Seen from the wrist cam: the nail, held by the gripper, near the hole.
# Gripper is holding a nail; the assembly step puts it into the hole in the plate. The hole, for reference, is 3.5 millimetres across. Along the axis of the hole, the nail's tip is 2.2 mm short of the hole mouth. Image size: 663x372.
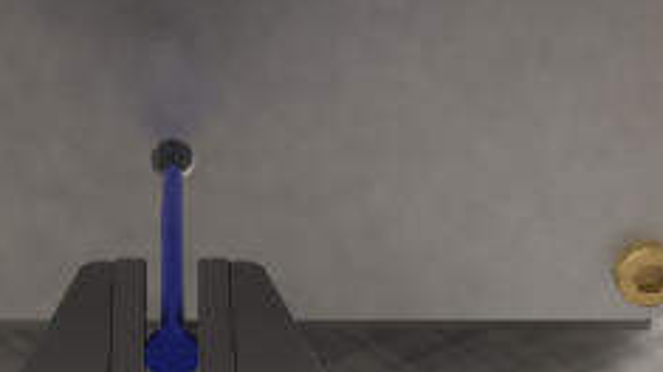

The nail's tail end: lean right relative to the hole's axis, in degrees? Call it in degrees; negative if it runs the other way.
-0.1

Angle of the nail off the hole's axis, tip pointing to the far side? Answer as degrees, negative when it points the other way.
0.0

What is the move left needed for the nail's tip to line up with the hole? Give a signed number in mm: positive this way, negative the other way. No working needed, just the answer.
0.0

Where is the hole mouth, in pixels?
[173, 158]

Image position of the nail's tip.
[172, 163]

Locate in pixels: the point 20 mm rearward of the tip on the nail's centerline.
[172, 270]

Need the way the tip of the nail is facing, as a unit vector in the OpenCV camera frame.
[0.00, -0.40, 0.91]

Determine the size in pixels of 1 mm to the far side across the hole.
9.8

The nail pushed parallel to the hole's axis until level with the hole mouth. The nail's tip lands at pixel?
[172, 152]

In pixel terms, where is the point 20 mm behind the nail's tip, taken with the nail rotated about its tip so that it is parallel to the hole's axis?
[172, 270]

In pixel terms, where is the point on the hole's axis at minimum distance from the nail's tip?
[173, 169]
